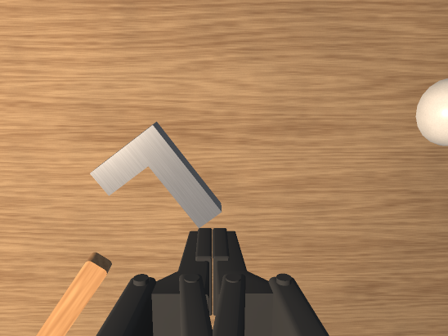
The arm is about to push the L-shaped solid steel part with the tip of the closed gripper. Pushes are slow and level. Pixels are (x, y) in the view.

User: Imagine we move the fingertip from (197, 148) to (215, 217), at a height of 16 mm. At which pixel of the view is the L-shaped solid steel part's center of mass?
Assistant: (160, 172)

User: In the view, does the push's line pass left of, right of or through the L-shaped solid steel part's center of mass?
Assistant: Right of it

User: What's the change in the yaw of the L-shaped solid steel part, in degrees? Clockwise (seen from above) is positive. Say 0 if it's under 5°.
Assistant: 16
